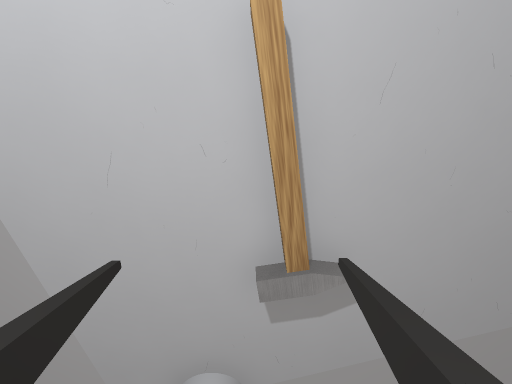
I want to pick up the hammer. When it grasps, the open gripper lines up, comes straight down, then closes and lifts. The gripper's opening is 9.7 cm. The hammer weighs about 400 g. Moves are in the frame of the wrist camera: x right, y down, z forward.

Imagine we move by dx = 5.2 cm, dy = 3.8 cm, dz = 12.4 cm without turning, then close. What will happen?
It's held firmly, and lifts cleanly.

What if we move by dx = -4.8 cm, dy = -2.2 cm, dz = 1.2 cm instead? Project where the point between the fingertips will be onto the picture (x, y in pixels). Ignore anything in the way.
(135, 211)

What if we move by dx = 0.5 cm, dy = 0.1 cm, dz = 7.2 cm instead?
(248, 234)
